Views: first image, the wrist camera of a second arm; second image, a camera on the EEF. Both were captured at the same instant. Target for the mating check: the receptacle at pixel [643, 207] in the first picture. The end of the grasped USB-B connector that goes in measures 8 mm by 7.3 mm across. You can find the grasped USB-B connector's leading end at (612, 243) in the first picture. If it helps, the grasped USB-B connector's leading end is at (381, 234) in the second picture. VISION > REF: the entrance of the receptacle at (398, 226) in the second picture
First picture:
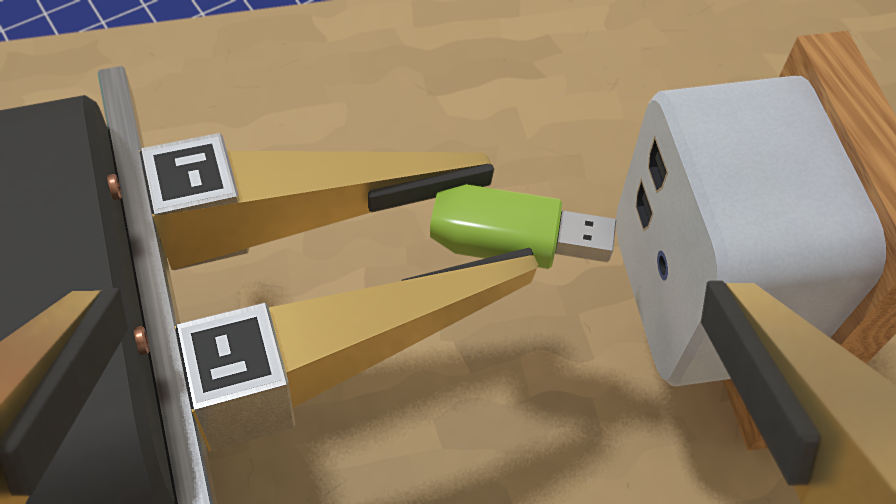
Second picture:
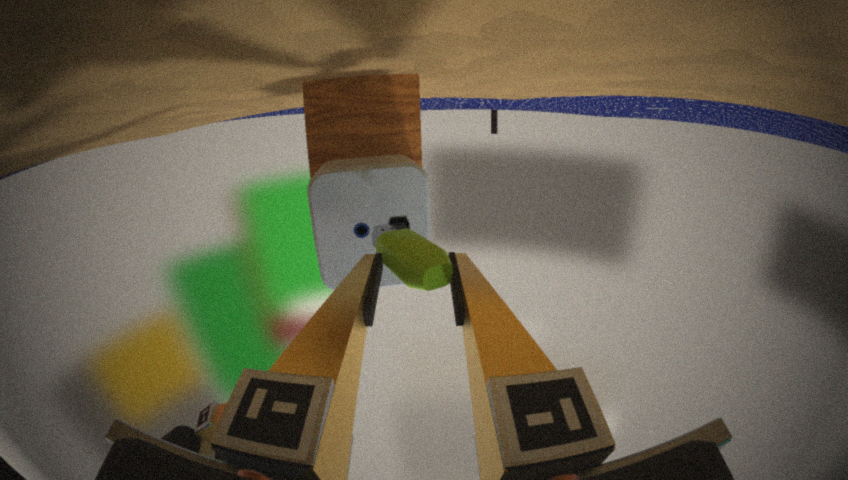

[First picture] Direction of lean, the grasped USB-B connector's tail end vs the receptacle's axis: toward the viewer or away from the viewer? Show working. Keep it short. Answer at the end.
If it were straight, the grasped USB-B connector would be seen about 75° from end-on
It's seen about 85° from end-on
Its tail end leans 85 - 75 = 10° away from the viewer, so its tip points toward the viewer
=> away
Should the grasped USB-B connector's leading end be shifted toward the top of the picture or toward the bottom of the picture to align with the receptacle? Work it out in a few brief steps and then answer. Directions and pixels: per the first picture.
Tip at (612, 243), receptacle at (643, 207)
Gap along the axis ≈ 8.9 mm
Pushed straight in, it lands at (652, 238)
Its miss has a component of 31.7 px toward the bottom of the picture
Scale that way ≈ 4.56 px/mm
Offset = 31.7 / 4.56 = 7.0 mm
=> up
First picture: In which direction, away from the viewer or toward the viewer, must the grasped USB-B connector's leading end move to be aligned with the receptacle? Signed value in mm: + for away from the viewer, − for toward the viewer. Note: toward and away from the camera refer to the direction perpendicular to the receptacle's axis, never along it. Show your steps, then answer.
The first picture: tip at (612, 243), receptacle at (643, 207)
The second picture: tip at (381, 234), receptacle at (398, 226)
Let g be the gap along the axis, d the offset away from the first picture's camera, and s the offset downward in the first picture
s ≈ 7.0 mm
In the first picture it looks 7.4 mm out along the axis: 0.95 g + 0.3 d - 0.01 s = 7.4
In the second picture it looks -7.1 mm across the axis (right is positive): 0.75 d - 0.67 s = -7.1
Solving: g = 8.9 mm, d = -3.2 mm
=> 3.2
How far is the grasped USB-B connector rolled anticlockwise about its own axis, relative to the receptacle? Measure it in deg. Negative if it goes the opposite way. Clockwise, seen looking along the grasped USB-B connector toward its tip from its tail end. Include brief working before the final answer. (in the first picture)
Across its tip, its midline runs from (610, 259) to (613, 227)
Matched to the receptacle, that would run from (610, 258) to (613, 228)
So it's rolled about 2° clockwise
=> -2
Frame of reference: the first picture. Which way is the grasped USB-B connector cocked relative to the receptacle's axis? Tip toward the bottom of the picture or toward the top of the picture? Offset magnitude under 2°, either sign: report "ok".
down
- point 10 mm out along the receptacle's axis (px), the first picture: (599, 212)
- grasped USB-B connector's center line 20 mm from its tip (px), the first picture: (520, 228)
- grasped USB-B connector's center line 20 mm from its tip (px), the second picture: (405, 252)
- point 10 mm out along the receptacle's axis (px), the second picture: (402, 235)
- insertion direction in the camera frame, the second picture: [-0.20, -0.36, 0.91]
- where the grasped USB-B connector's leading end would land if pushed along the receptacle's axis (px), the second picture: (379, 226)
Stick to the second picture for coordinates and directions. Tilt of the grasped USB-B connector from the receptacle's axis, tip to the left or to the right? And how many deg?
left, 19°
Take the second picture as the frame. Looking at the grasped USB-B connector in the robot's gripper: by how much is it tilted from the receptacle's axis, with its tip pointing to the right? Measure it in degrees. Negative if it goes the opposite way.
-19
